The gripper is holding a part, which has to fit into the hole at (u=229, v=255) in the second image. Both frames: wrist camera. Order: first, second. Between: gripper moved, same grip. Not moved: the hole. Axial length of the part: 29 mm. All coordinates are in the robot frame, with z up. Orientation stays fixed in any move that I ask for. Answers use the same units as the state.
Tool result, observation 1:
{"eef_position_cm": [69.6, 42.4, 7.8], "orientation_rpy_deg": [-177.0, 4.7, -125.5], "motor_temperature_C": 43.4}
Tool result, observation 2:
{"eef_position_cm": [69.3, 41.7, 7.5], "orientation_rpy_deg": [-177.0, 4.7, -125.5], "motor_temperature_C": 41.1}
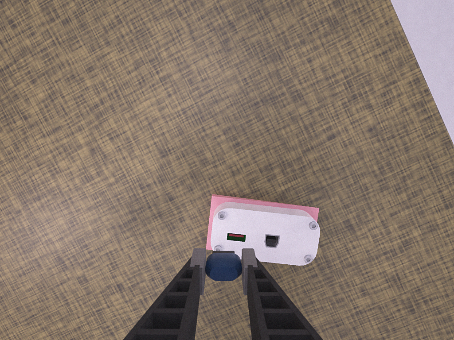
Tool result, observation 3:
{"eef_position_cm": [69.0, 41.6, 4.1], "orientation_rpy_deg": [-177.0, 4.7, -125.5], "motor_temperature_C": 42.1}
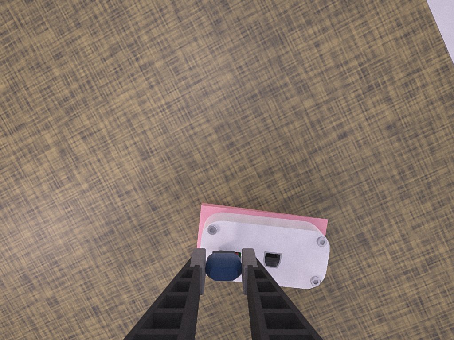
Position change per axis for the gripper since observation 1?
[-0.6, -0.8, -3.7]
